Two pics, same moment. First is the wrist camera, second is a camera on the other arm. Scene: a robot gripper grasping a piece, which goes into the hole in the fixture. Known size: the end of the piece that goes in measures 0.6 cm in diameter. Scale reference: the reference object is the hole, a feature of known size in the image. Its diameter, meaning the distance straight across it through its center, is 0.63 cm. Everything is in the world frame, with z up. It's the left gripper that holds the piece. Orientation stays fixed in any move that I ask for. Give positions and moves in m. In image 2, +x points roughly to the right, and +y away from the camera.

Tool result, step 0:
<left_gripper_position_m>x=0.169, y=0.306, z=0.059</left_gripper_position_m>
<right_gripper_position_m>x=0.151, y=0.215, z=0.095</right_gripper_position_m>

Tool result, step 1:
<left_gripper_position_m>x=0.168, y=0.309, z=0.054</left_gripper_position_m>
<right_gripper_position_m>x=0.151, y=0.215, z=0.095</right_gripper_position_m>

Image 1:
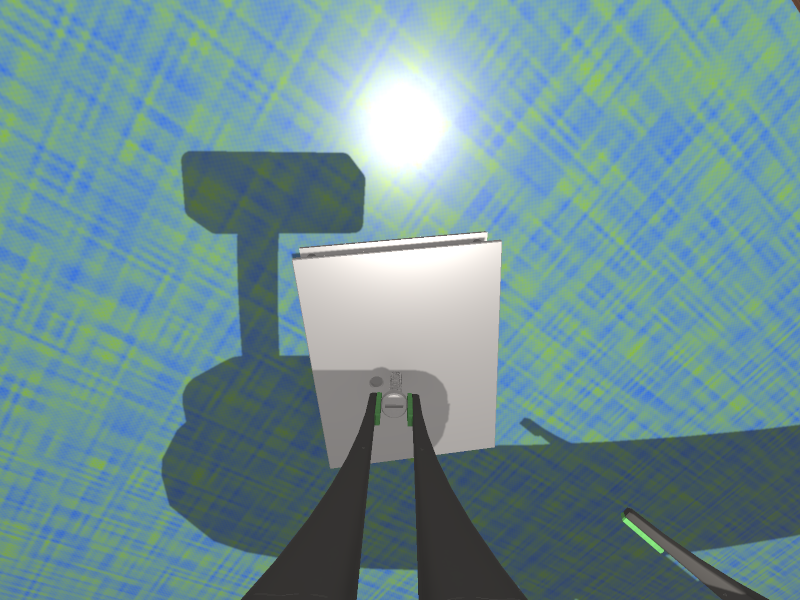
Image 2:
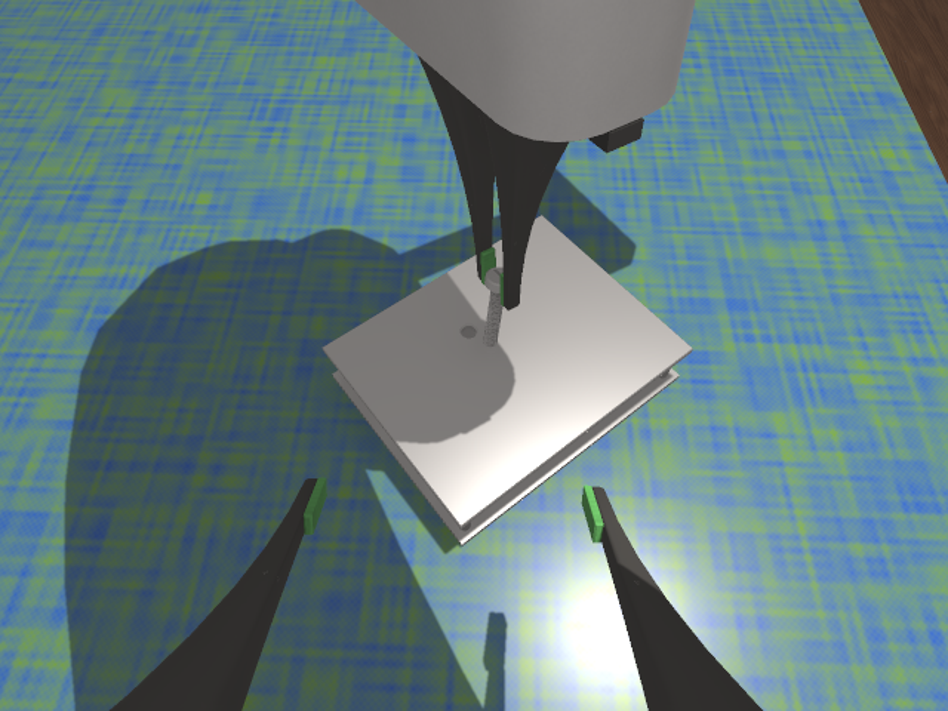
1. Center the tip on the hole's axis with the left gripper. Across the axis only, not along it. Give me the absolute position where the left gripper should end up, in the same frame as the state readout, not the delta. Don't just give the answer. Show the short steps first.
Now at x=0.168, y=0.309, z=0.054
Move by x=-0.009, y=0.007, z=0.000
x: 0.168 - 0.009 = 0.159
y: 0.309 + 0.007 = 0.316
z: 0.054 + 0.000 = 0.054
Final answer: x=0.159, y=0.316, z=0.054
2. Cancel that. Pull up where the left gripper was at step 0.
x=0.169, y=0.306, z=0.059
